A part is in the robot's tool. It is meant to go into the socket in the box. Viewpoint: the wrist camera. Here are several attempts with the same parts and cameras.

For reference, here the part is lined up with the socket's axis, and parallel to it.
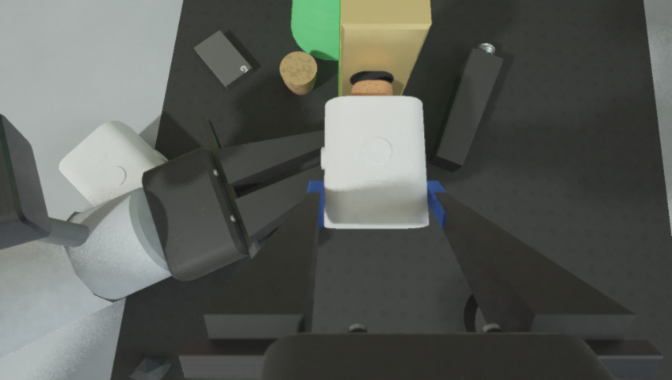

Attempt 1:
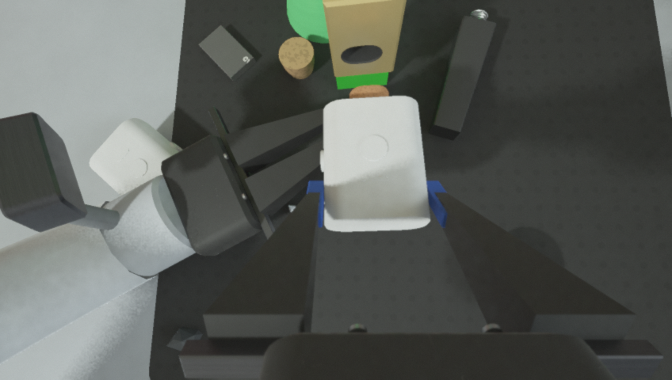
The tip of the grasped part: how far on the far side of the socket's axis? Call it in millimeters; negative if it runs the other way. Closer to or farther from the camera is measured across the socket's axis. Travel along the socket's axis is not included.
0.4

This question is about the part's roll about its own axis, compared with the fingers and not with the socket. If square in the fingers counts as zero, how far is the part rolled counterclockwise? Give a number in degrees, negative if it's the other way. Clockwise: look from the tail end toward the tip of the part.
4.4

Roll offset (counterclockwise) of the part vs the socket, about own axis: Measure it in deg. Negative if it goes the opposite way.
-0.4

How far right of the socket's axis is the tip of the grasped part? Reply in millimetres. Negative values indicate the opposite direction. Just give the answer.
2.6

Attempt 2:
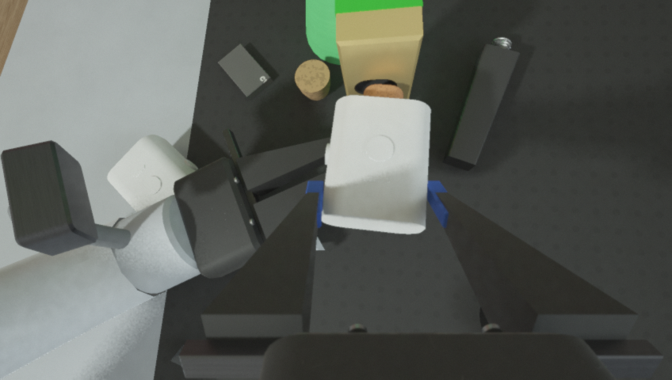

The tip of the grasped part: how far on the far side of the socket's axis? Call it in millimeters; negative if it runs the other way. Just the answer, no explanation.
-1.2

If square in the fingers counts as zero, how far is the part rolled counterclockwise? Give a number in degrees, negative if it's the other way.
3.0

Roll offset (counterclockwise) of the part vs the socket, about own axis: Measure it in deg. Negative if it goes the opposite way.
-3.6

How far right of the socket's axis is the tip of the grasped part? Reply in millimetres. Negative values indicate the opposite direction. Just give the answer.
5.0

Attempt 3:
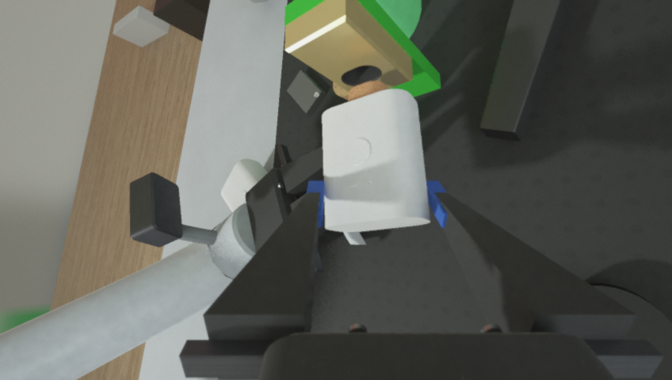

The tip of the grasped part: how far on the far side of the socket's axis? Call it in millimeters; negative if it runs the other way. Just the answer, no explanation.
-2.4

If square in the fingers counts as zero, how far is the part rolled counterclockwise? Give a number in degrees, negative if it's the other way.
31.4

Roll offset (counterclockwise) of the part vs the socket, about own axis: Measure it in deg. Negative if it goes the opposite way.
-7.0

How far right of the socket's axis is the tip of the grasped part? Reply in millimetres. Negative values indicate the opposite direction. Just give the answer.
3.6

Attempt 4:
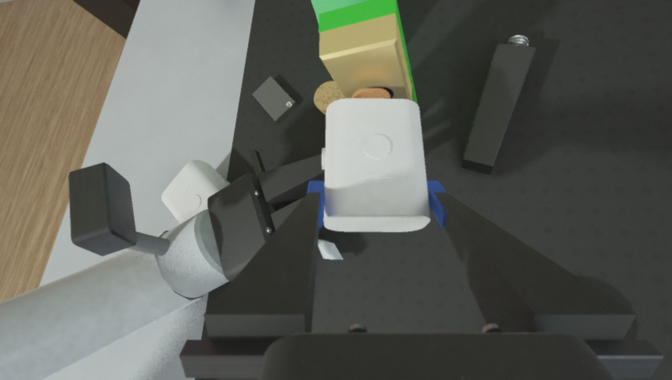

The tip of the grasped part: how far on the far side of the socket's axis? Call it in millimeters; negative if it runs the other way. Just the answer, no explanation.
-6.6

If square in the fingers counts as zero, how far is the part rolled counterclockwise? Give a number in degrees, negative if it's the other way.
0.0

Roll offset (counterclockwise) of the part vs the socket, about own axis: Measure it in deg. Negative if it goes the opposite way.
-19.2

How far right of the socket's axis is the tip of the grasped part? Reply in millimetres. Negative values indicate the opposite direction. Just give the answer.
-1.6

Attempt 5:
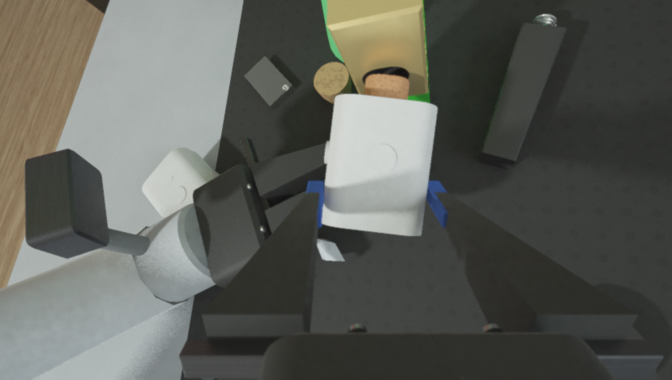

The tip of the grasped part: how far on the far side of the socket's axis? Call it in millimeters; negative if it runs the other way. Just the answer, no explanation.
-2.2

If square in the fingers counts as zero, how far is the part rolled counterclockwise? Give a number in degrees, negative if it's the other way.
1.0

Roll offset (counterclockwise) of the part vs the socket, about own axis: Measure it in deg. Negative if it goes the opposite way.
-17.5

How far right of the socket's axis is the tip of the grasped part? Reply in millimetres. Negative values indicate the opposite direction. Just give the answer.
1.2

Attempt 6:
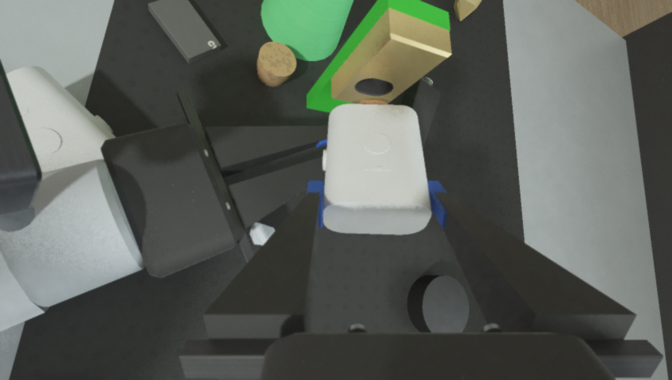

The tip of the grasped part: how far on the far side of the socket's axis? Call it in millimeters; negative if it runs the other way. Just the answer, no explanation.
4.0

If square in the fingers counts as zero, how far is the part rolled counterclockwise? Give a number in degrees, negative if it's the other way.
-0.2

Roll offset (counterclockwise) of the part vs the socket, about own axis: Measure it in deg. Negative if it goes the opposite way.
25.3

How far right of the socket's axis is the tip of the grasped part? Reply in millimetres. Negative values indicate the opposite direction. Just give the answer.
-2.5

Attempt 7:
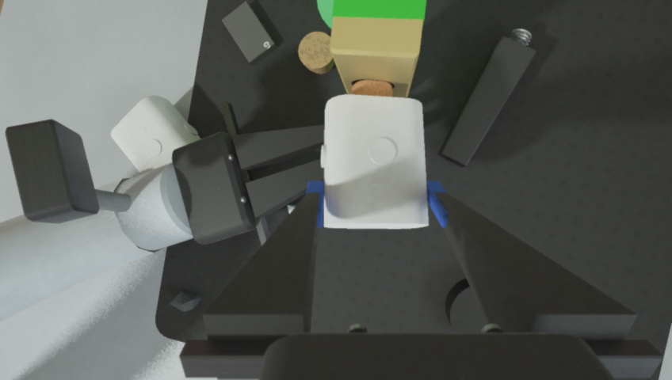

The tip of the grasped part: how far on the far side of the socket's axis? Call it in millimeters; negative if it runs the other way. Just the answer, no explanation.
-3.7

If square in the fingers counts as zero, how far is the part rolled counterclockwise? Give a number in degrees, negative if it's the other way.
-7.6

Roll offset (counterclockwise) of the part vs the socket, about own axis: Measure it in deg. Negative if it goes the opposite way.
-15.4

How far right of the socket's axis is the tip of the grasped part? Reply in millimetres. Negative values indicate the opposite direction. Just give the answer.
-0.4
